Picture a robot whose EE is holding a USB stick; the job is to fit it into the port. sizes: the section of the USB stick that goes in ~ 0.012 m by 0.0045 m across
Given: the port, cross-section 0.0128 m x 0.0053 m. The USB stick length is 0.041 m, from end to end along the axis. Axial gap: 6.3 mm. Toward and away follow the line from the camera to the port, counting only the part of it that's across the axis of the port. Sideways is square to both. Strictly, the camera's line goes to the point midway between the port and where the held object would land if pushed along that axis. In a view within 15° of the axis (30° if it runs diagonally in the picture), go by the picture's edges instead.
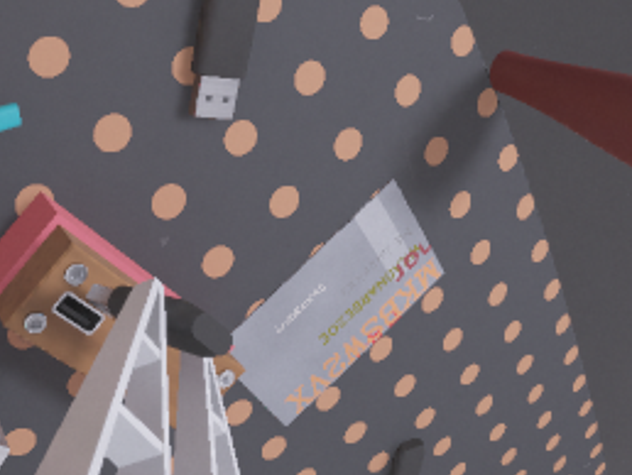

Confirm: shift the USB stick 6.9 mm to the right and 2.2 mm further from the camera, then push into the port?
No. That move goes the wrong way. Tilt the USB stick's tail end 19 degrees to the left and 7 degrees further from the camera, pivoting on its tip. Move the USB stick 6.9 mm to the left and 2.2 mm further from the camera. Then guide it straight in.

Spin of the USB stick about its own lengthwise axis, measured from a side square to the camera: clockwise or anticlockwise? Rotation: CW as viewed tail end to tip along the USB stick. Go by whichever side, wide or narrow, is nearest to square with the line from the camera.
clockwise

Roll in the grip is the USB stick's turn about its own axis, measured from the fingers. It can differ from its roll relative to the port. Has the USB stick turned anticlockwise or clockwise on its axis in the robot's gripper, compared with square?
anticlockwise
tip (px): (105, 303)
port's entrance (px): (78, 313)
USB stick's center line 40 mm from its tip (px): (210, 334)
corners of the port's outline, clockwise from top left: (67, 293), (103, 317), (90, 333), (53, 309)
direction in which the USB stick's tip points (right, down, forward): [-0.62, -0.15, 0.77]
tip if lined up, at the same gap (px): (86, 325)
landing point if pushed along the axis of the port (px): (97, 292)
